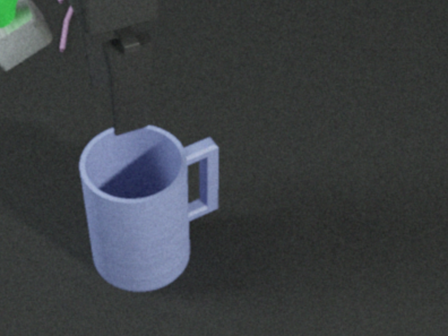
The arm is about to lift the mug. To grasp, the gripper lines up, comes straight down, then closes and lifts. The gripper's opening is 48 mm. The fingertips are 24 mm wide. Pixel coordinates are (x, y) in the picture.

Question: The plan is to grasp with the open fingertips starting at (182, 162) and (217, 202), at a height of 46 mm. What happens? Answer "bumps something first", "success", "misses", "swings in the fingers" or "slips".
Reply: success
